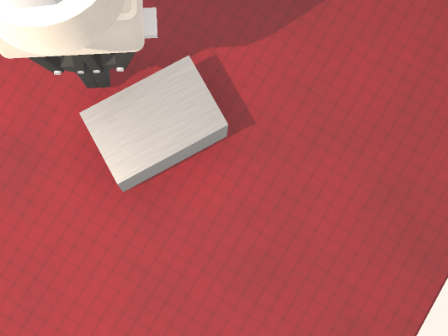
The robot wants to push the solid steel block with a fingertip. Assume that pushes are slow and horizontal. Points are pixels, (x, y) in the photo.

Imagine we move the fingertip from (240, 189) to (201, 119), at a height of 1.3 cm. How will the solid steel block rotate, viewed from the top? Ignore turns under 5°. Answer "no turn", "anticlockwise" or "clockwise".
anticlockwise
